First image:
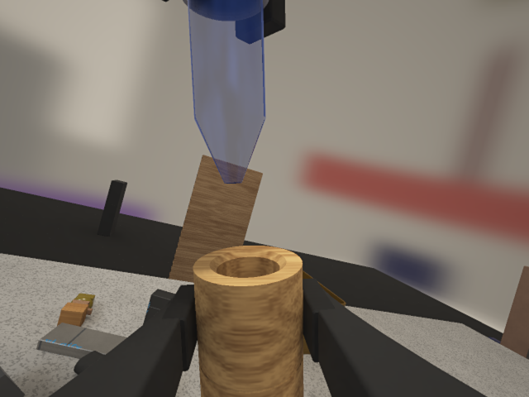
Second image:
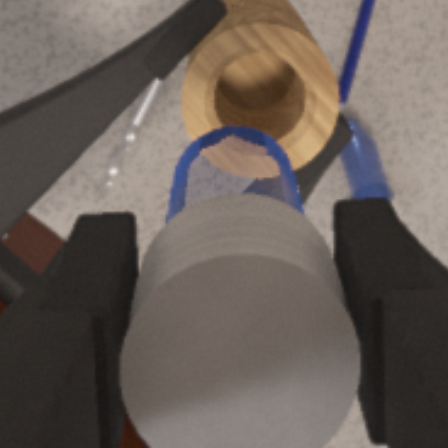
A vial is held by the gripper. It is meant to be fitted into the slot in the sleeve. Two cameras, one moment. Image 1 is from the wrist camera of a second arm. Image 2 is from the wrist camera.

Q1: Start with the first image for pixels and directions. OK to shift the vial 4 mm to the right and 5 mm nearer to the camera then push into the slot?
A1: Not yet. That move goes the wrong way. Shift the vial 4 mm to the right and 5 mm further from the camera. Then push it straight in.
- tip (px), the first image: [233, 183]
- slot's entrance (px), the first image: [248, 261]
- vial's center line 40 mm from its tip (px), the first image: [226, 28]
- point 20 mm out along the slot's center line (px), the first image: [245, 197]
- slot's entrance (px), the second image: [260, 101]
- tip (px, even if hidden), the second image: [232, 148]
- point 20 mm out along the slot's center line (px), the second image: [265, 131]
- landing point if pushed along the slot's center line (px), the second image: [231, 108]
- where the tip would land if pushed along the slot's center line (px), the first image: [236, 268]
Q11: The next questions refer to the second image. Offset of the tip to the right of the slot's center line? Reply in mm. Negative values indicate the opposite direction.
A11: -6
